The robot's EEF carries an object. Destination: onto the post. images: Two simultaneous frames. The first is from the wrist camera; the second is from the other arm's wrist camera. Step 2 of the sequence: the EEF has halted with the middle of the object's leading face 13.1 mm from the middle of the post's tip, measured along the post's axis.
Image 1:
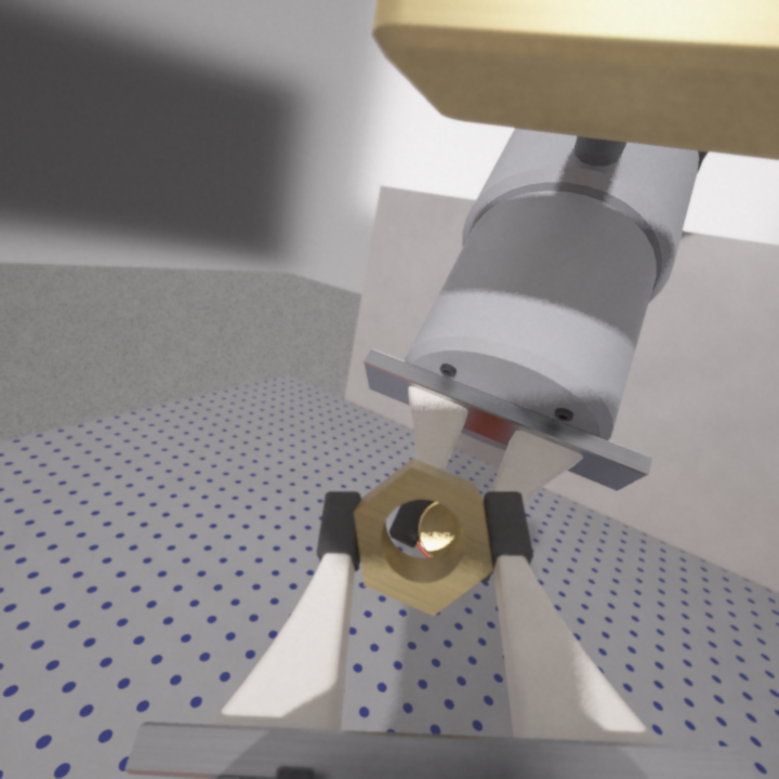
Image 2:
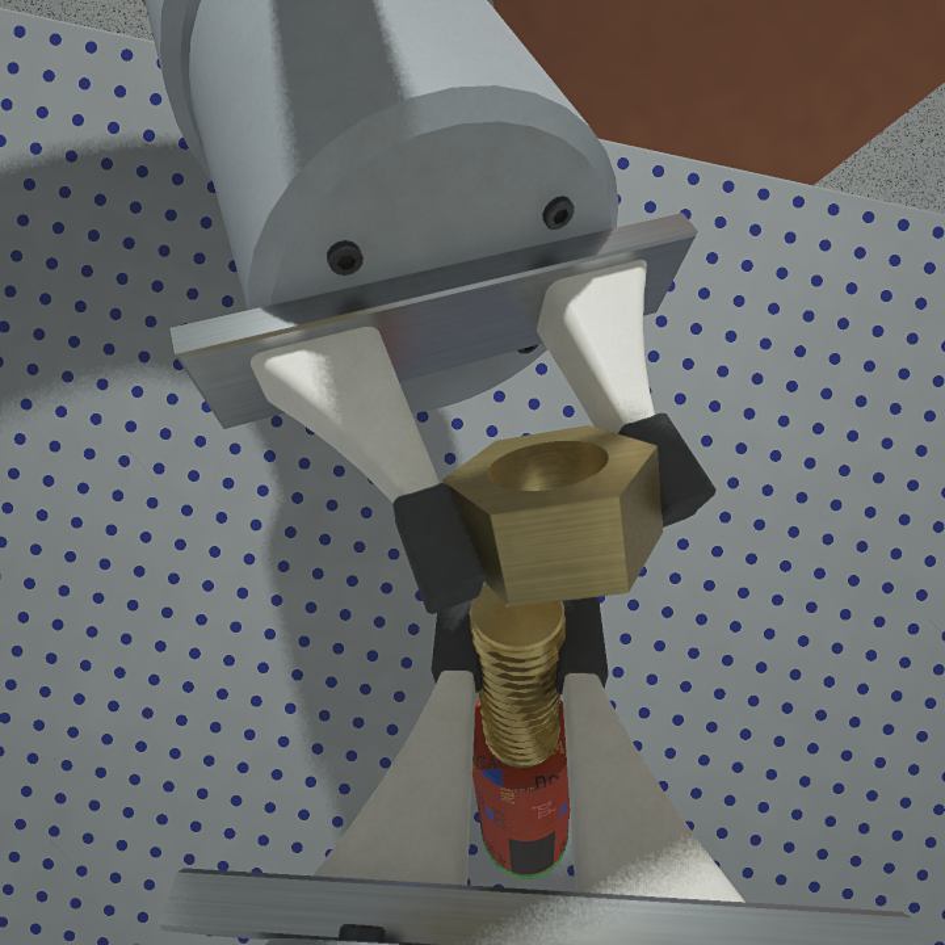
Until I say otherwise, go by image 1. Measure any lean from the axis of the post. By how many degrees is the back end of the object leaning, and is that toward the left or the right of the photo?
1.6°, toward the right.
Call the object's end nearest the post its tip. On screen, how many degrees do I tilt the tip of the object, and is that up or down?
15.9°, down
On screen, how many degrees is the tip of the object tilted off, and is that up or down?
15.9°, up
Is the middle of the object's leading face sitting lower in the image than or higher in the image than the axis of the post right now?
higher
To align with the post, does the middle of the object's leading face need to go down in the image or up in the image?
down
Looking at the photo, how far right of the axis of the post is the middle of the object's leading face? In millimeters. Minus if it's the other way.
-6
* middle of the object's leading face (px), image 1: (422, 521)
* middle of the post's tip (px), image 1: (448, 530)
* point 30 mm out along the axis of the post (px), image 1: (452, 533)
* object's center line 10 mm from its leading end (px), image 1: (422, 535)
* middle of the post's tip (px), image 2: (516, 608)
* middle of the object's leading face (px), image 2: (559, 547)
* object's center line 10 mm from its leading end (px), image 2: (550, 486)
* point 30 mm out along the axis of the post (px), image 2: (511, 458)
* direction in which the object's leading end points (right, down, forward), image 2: [0.20, 0.90, 0.38]
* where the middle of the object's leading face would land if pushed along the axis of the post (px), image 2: (557, 604)
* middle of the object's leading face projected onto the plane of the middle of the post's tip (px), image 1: (423, 521)
